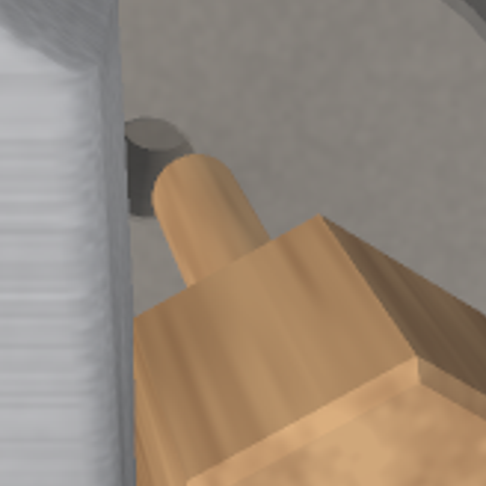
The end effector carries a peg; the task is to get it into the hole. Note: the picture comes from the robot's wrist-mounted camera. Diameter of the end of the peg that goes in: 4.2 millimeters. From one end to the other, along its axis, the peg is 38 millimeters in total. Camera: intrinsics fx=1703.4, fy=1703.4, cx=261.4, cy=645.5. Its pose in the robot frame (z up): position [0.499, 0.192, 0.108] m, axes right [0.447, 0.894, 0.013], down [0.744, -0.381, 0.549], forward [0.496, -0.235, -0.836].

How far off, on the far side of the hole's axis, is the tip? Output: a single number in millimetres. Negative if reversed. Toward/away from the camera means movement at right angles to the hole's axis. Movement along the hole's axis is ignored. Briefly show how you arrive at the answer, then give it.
Tip at (195, 197), hole at (148, 171)
Gap along the axis ≈ 2.3 mm
Pushed straight in, it lands at (196, 182)
Its miss has a component of 5.4 px away from the camera
Scale that way ≈ 20.19 px/mm
Offset = 5.4 / 20.19 = 0.3 mm
Final answer: +0.3
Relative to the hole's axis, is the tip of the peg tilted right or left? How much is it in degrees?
Left, 10°
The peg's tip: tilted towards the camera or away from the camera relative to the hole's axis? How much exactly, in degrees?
Away, 3°
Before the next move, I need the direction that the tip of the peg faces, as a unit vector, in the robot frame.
[-0.05, -0.16, -0.99]
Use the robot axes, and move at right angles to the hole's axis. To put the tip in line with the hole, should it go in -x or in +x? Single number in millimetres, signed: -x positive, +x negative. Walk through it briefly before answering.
Move right ≈ -2.4 mm, along [0.55, 0.83, 0.00]
Move away from the camera ≈ -0.3 mm, along [0.83, -0.55, 0.00]
x: -2.4 × 0.55 + -0.3 × 0.83 = -1.6 mm
Final answer: +1.6
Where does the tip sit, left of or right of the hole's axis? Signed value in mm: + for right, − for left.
+2.4
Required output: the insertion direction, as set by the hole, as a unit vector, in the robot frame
[0.00, 0.00, -1.00]
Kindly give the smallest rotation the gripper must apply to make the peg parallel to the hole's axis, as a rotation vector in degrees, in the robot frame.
[9, -3, 0]
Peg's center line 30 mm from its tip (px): (333, 469)
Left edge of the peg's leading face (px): (152, 194)
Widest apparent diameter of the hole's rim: 100 px
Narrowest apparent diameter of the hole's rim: 96 px
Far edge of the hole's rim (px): (144, 219)
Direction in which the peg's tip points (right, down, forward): [-0.18, -0.52, 0.83]
